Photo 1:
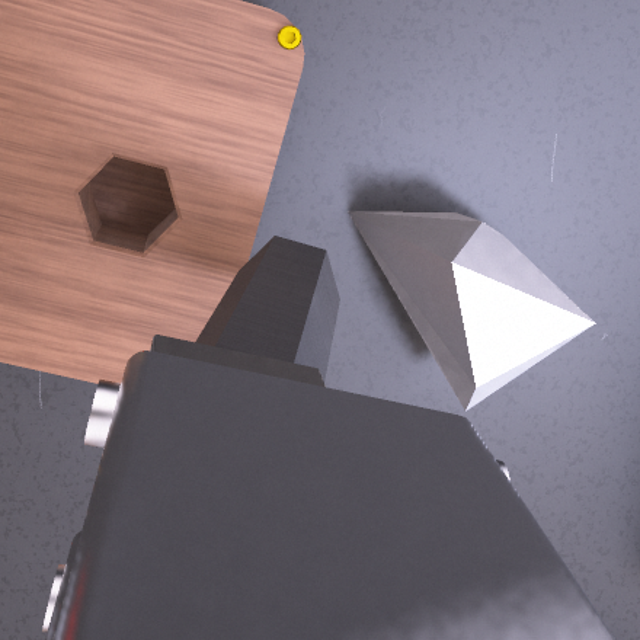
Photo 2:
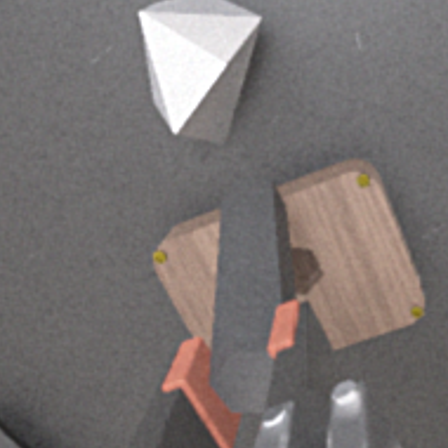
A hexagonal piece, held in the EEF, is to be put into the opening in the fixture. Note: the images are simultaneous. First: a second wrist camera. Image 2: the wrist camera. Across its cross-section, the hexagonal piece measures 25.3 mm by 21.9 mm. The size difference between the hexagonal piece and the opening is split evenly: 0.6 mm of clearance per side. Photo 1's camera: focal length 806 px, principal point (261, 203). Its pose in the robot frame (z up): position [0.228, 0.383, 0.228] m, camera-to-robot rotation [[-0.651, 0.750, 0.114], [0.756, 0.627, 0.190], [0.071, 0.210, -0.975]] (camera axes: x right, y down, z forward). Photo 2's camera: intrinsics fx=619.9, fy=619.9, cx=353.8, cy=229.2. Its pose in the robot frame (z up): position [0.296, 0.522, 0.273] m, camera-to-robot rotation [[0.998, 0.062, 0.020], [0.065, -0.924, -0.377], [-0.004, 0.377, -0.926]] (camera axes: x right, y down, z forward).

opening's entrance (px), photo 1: (128, 206)
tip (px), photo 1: (289, 284)
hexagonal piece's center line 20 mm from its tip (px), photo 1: (277, 314)
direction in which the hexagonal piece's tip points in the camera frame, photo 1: [0.16, -0.22, 0.96]
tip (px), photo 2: (254, 203)
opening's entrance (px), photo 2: (294, 271)
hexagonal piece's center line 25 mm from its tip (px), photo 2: (254, 237)
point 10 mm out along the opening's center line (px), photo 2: (291, 281)
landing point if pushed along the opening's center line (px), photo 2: (262, 185)
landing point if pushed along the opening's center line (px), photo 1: (280, 258)
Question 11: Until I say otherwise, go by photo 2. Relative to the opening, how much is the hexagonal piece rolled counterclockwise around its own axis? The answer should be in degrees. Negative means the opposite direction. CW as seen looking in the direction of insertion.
2
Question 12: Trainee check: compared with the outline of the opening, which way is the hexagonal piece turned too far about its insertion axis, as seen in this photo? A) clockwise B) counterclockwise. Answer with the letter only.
B
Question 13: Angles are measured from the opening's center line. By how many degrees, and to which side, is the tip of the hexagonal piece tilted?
11° to the left
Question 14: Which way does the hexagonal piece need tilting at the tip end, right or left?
Right
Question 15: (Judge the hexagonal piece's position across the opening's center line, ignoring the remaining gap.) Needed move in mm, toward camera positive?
-34.9 mm
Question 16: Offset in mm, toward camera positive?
34.9 mm
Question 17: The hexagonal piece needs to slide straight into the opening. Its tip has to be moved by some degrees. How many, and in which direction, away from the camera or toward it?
7 degrees, away from the camera.
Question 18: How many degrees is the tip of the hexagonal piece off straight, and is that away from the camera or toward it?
7°, toward the camera
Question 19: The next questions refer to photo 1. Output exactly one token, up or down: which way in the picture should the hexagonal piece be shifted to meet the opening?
up
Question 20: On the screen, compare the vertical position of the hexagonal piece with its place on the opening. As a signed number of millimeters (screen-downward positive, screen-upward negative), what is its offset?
+15.0 mm
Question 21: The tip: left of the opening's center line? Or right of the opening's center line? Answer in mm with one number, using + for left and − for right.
-39.9
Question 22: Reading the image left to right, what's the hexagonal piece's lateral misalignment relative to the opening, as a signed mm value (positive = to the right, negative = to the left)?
+39.9 mm
